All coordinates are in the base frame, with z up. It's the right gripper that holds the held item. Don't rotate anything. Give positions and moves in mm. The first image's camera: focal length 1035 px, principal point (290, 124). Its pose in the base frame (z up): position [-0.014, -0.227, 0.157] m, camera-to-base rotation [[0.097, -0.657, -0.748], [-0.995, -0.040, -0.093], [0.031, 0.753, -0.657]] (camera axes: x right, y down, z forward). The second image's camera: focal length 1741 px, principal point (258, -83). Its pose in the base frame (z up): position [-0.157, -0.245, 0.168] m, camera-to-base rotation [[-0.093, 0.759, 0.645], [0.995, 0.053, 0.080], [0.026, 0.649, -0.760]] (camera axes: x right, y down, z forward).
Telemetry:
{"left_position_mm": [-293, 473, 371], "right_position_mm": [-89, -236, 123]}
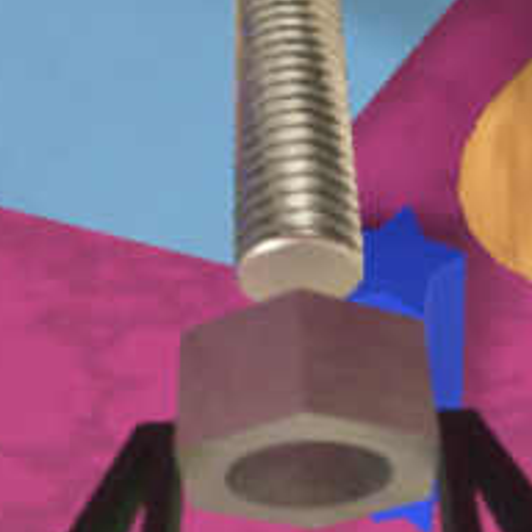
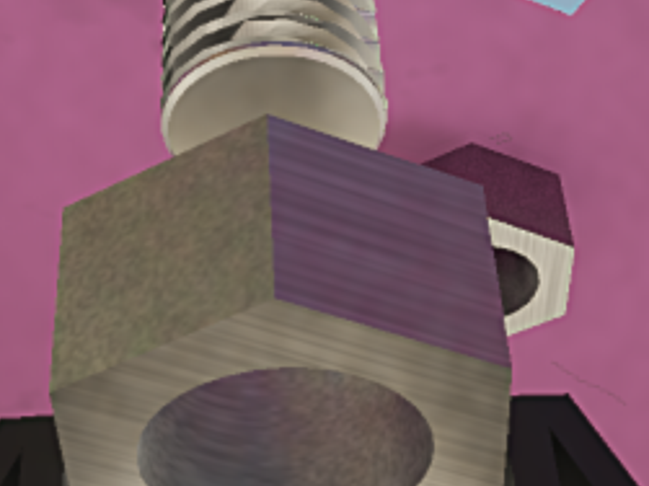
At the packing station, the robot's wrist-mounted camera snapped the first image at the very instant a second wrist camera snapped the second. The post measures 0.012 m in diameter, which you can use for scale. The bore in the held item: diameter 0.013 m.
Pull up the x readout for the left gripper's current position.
-293 mm
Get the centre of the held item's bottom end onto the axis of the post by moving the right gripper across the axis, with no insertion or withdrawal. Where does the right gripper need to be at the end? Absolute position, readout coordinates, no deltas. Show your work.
Now at [-89, -236, 123]
Move by [-1, 0, 0]
x: -89 - 1 = -90
y: -236 + 0 = -236
z: 123 + 0 = 123
So: [-90, -236, 123]
